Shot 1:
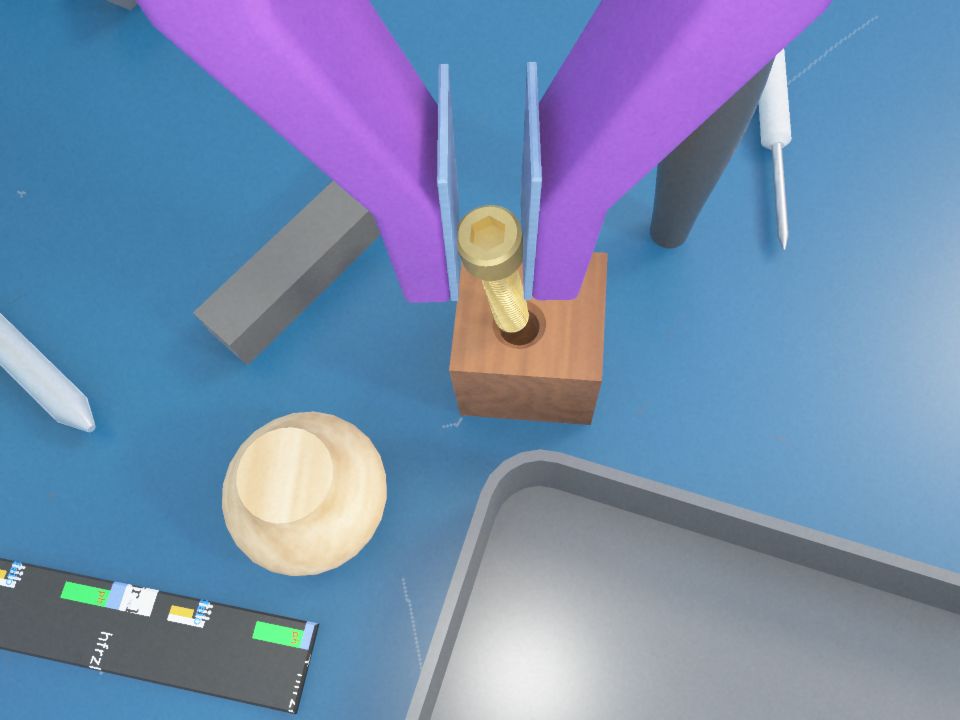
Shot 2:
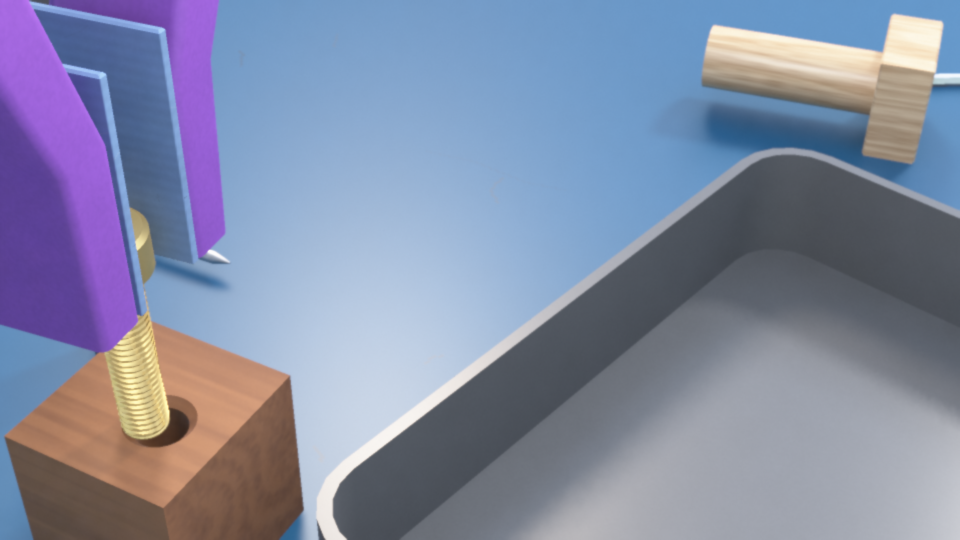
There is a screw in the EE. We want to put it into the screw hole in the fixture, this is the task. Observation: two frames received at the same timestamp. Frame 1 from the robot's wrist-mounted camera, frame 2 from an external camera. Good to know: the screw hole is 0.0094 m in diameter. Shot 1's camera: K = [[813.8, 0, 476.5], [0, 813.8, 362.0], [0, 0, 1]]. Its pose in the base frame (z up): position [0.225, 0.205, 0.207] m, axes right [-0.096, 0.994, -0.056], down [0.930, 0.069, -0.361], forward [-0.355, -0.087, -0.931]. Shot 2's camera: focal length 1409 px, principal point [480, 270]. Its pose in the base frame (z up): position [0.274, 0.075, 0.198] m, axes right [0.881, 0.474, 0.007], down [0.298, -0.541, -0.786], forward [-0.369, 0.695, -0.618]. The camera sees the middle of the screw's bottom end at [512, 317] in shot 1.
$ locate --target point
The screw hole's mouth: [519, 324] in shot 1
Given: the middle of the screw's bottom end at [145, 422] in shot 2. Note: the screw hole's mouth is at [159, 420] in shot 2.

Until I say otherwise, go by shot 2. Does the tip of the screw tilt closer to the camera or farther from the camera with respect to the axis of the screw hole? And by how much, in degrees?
farther, 6°
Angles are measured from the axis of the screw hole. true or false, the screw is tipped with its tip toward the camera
false
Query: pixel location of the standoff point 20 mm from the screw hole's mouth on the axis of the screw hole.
[142, 328]
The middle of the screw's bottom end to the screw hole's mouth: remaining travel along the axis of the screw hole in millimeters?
0.5 mm
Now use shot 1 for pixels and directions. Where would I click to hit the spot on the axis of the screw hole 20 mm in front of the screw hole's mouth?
[518, 285]
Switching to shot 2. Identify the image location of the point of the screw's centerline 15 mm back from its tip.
[132, 360]
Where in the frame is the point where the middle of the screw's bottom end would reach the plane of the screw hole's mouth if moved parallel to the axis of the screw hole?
[146, 424]
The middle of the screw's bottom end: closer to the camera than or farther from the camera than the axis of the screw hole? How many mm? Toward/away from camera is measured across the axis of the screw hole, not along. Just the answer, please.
closer, 0.3 mm
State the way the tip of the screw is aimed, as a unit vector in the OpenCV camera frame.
[-0.03, 0.72, 0.70]
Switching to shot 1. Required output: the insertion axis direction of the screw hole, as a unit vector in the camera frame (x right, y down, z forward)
[0.06, 0.36, 0.93]
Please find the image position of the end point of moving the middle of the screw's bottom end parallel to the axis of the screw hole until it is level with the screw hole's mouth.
[512, 318]
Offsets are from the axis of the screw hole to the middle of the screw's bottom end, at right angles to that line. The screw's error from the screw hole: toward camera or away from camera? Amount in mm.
Away from camera, 1.5 mm.
